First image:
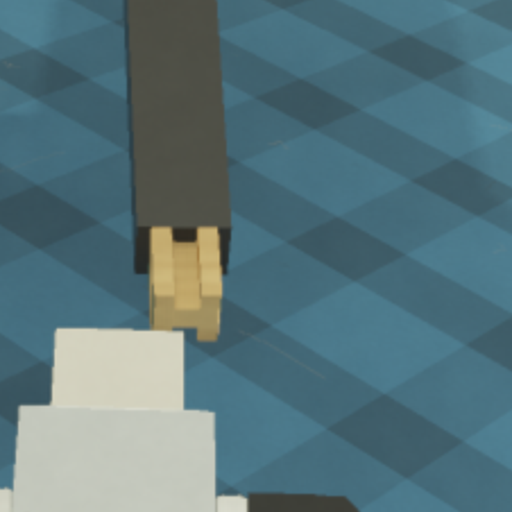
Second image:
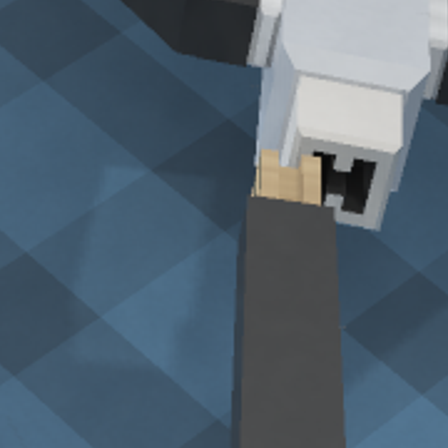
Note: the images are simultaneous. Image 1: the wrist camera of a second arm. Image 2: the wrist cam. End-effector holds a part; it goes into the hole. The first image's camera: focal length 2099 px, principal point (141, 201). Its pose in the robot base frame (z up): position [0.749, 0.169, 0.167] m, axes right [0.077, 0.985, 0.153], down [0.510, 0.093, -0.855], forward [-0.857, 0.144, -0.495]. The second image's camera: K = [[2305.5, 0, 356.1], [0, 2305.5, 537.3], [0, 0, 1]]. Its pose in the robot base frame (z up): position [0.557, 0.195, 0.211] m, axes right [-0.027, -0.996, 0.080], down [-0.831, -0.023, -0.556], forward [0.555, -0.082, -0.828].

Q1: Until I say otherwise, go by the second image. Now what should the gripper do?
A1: Tilt the part's back end 2.3° left, pivoting on its leading end. Shift the part 3.3 mm right and 2.0 mm farther from the camera. Then slide it straight in.
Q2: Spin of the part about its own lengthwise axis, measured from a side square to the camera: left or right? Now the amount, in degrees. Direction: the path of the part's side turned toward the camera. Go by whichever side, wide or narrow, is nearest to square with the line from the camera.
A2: 10.2° right
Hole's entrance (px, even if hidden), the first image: (118, 367)
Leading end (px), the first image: (186, 318)
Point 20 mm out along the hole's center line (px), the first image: (126, 126)
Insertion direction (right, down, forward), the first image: [-0.02, 0.68, -0.73]
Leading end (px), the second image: (285, 176)
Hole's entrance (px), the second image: (338, 183)
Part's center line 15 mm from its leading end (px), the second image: (286, 327)
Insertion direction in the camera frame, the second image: [0.02, -0.69, 0.73]
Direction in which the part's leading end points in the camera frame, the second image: [-0.02, -0.69, 0.73]
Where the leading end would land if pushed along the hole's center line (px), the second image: (287, 153)
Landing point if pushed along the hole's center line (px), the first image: (186, 351)
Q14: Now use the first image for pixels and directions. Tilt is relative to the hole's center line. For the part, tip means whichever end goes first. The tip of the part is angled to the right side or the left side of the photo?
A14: It is angled to the right side.
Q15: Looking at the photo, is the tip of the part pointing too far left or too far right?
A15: It's pointing too far right.
